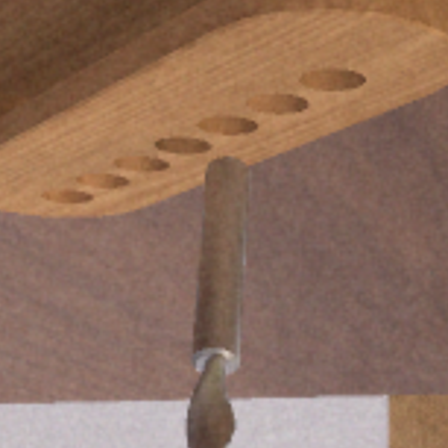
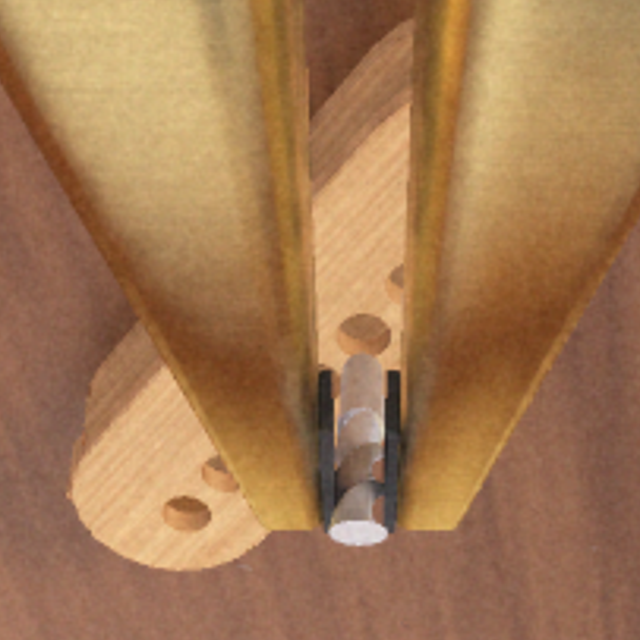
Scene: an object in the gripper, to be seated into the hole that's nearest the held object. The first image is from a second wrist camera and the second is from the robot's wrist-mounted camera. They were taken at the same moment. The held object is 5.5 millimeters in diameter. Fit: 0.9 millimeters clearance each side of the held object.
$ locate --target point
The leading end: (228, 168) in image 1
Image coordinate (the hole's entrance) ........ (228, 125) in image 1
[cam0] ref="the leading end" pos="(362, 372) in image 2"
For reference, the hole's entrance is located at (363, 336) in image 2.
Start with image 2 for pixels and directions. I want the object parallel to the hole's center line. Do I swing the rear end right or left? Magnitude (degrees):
0 degrees

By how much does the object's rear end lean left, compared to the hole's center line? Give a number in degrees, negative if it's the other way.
0

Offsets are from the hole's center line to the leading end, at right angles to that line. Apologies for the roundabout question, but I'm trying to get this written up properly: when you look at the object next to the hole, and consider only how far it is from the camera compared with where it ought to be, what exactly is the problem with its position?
It's too far from the camera

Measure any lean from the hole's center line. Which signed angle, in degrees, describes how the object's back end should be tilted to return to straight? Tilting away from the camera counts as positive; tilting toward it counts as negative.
+25°

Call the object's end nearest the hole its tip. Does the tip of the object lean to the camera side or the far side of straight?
It leans to the far side, by 25°.
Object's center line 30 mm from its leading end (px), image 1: (214, 373)
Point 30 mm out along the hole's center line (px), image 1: (226, 372)
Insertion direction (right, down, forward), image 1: [0.00, -1.00, 0.09]
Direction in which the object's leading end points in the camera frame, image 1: [0.01, -0.86, 0.50]
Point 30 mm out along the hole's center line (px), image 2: (364, 490)
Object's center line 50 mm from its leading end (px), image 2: (359, 487)
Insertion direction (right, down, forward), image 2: [0.00, -0.75, 0.66]
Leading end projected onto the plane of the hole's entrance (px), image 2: (362, 351)
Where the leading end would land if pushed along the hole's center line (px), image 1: (228, 132)
